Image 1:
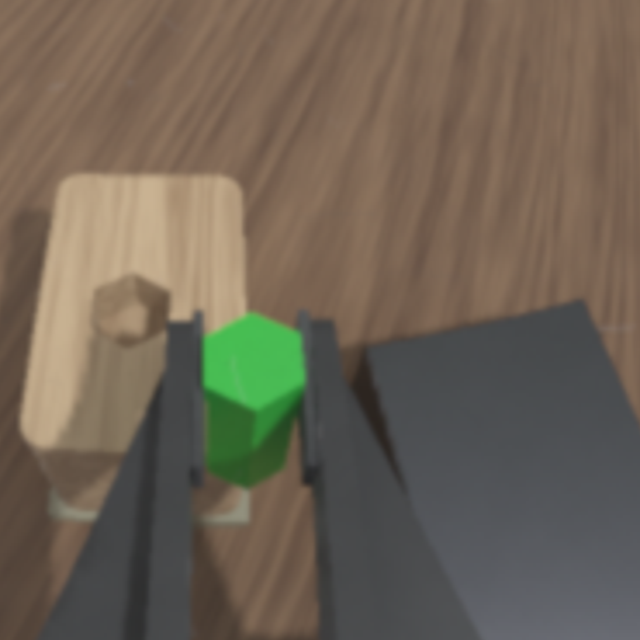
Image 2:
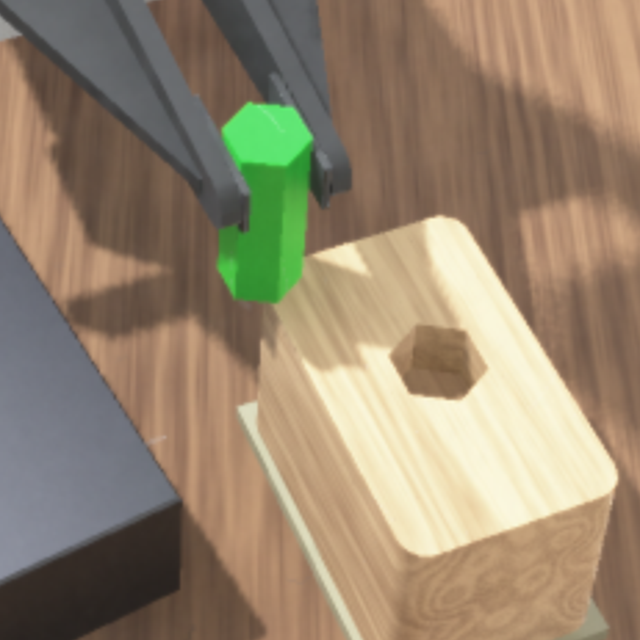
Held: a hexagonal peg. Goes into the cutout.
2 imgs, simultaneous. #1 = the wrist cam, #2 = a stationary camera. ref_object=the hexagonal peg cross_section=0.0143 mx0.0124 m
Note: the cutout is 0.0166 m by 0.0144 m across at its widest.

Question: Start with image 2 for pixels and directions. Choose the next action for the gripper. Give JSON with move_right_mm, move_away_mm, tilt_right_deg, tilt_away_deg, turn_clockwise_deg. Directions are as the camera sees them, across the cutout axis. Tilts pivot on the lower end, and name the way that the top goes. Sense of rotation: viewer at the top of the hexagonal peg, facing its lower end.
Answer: {"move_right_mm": 30.8, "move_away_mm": -14.5, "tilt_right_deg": 0, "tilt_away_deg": 0, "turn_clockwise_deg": 2}
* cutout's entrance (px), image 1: (130, 309)
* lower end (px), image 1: (244, 451)
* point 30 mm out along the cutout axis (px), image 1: (115, 211)
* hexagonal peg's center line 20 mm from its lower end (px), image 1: (249, 404)
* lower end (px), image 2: (259, 272)
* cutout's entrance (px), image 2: (438, 362)
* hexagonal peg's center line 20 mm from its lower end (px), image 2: (264, 194)
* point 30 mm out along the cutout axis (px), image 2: (454, 243)
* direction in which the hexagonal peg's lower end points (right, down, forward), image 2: [-0.02, 0.76, 0.65]
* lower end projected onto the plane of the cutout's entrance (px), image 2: (259, 272)
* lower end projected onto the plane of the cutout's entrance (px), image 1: (244, 451)
